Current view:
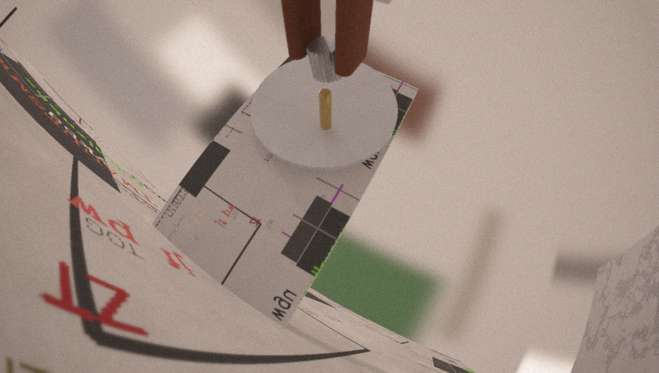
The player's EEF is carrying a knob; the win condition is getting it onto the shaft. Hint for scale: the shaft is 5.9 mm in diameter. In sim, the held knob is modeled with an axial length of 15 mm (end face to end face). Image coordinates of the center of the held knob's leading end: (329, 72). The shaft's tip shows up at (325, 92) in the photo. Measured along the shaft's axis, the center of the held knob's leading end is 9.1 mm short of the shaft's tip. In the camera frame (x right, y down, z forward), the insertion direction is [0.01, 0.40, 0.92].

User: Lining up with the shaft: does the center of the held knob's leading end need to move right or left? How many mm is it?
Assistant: 1.9 mm left

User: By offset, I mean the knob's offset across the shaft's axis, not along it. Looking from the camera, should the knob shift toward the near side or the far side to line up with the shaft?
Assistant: Near side

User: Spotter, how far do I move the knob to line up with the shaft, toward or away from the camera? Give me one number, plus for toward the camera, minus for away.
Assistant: +3.3 mm

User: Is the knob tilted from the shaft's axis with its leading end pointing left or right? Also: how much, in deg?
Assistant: 7.9 degrees right

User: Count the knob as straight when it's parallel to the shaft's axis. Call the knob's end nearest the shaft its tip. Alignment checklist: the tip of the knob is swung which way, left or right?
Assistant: right

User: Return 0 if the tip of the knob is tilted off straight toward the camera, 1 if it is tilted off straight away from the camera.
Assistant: 0

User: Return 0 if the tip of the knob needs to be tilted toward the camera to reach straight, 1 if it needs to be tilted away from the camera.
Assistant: 1
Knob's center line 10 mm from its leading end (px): (325, 53)
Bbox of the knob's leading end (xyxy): [314, 63, 344, 82]
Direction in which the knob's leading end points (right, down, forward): [0.15, 0.46, 0.88]
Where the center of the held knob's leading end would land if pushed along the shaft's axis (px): (329, 86)
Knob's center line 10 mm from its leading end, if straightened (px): (329, 54)
